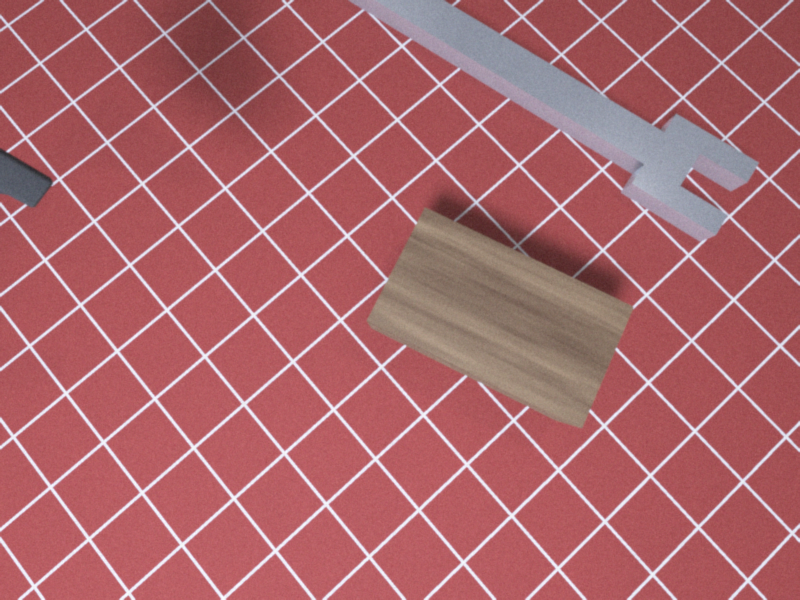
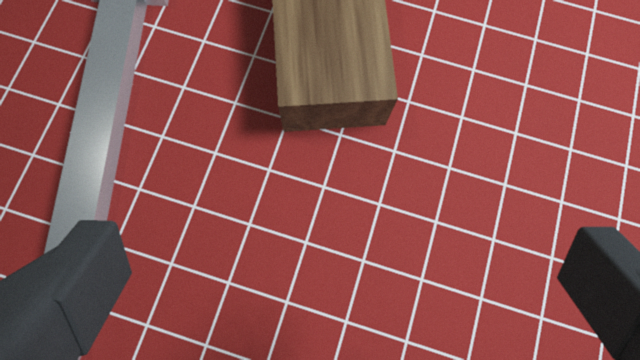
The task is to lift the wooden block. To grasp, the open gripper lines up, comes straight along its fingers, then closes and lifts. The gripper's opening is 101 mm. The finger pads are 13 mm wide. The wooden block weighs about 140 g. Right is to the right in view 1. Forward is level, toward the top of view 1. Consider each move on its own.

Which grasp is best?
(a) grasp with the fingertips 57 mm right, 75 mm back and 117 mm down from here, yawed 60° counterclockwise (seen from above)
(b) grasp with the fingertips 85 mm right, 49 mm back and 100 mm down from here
(b)

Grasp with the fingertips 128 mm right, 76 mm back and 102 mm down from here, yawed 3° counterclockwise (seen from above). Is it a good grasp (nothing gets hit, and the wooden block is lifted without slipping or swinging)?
Yes.

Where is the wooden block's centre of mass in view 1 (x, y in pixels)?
(492, 318)
